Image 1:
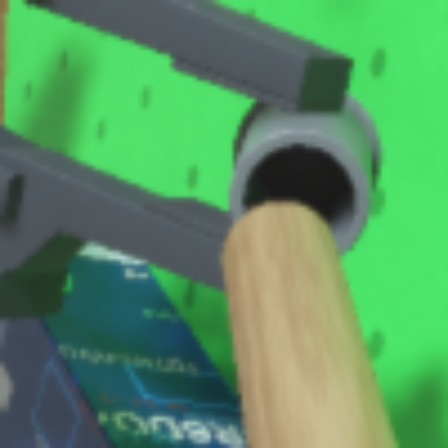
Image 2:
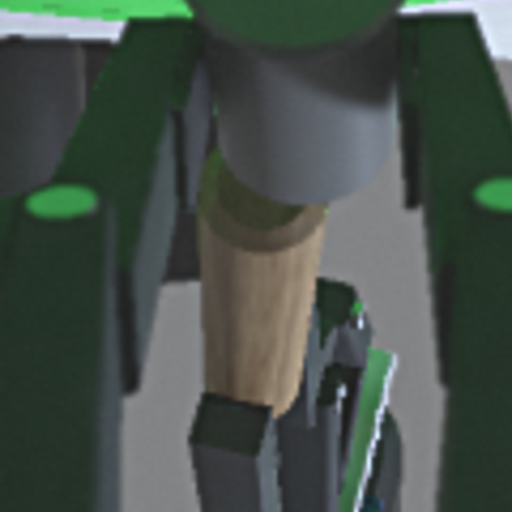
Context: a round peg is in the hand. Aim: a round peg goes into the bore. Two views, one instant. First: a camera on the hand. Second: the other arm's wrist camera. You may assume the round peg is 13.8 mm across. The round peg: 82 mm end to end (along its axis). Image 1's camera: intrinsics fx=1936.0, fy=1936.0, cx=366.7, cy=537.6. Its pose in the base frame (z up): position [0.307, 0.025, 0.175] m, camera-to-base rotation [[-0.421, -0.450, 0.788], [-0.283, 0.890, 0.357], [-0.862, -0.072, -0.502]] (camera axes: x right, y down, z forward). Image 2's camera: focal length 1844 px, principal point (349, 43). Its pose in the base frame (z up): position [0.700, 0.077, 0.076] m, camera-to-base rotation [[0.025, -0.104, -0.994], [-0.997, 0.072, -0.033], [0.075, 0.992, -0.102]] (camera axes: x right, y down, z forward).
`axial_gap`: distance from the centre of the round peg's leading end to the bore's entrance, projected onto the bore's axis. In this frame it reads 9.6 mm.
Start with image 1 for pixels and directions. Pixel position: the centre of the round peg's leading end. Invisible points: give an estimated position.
(279, 253)
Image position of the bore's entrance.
(299, 201)
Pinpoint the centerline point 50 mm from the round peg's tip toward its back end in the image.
(316, 423)
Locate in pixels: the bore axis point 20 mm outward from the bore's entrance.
(293, 237)
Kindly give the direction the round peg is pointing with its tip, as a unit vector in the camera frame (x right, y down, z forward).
[-0.11, -0.46, 0.88]
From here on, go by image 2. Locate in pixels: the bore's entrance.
(306, 127)
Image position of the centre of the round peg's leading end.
(264, 184)
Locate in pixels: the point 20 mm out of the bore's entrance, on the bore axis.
(312, 219)
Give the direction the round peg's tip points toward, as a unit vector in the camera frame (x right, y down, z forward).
[0.07, -0.41, -0.91]
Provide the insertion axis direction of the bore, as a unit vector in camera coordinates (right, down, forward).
[-0.01, -0.53, -0.85]
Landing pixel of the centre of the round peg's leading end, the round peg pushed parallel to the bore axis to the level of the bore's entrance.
(259, 138)
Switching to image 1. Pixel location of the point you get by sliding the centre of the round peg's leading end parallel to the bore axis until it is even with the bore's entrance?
(282, 235)
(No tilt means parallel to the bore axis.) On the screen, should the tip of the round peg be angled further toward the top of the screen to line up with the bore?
No
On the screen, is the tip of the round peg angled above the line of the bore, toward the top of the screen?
Yes
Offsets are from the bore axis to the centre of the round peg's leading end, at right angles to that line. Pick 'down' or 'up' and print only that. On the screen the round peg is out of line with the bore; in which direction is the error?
down
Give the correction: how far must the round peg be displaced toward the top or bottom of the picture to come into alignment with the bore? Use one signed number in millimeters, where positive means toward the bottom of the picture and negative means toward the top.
-4 mm
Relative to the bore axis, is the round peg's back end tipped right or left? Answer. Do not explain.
Right
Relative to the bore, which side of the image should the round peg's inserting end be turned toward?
Right
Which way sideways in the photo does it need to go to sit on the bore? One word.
right
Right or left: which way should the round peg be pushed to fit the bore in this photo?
It should be pushed to the right.
